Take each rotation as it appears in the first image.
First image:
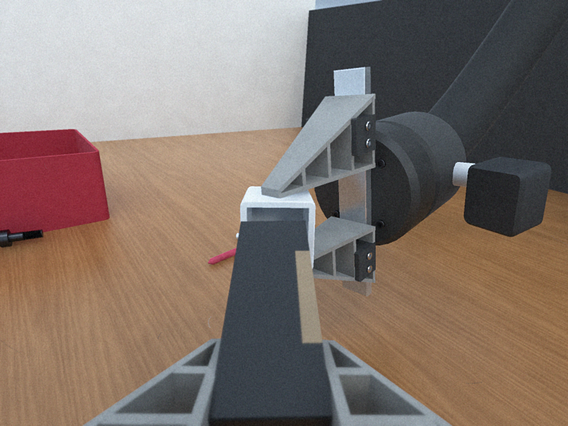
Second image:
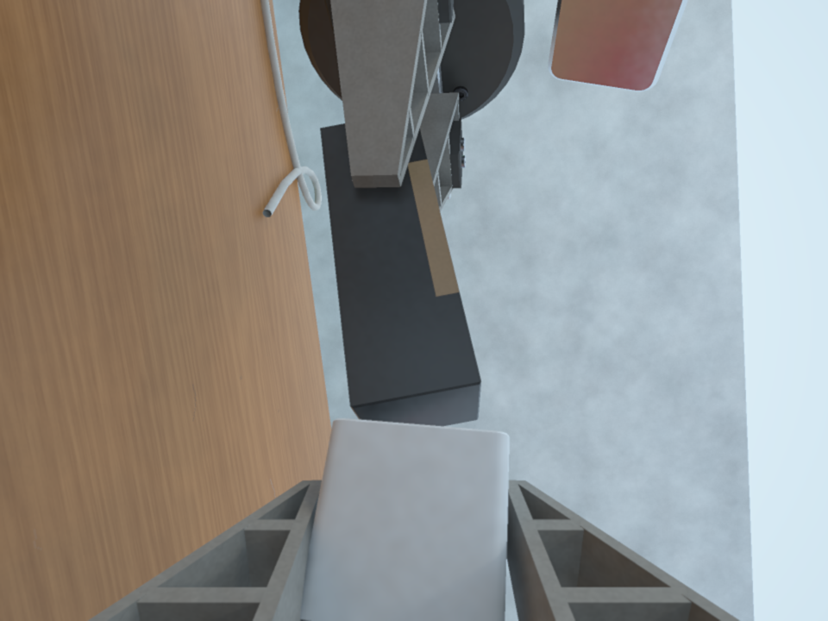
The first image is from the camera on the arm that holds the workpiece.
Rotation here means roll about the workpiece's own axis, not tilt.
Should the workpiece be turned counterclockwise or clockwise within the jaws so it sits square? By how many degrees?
Clockwise, 2 degrees
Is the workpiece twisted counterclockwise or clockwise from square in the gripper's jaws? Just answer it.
Counterclockwise
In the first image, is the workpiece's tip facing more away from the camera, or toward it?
Away
